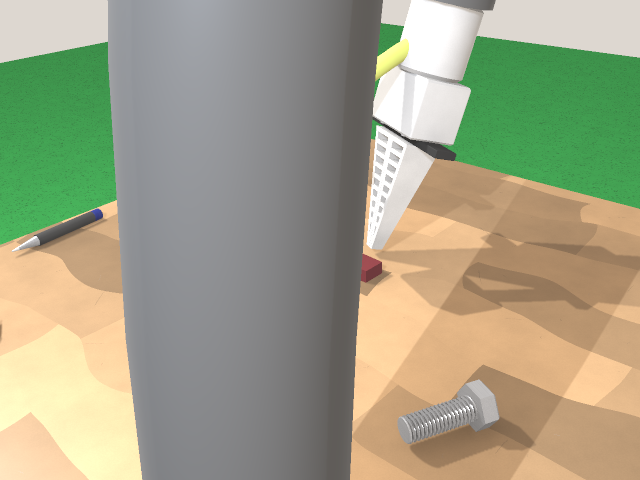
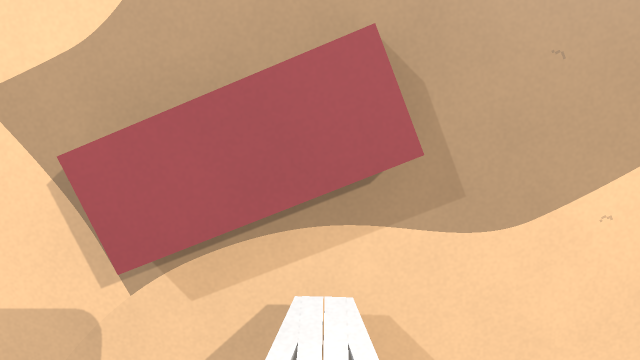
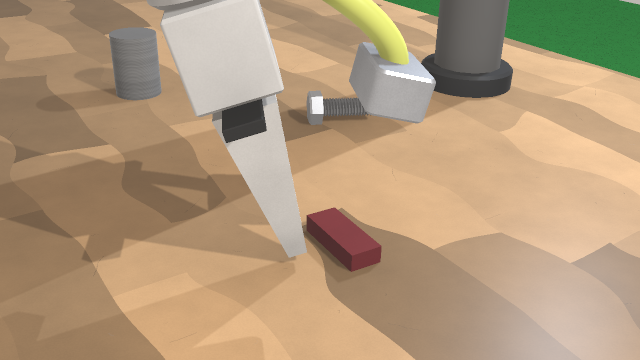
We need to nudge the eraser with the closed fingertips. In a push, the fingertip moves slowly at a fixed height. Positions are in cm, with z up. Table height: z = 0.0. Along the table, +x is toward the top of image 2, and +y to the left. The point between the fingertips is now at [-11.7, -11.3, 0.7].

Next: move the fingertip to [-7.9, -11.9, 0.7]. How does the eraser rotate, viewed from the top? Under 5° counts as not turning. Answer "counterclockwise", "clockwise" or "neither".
counterclockwise

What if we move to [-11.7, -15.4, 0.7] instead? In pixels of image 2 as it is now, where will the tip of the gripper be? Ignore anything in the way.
[575, 323]
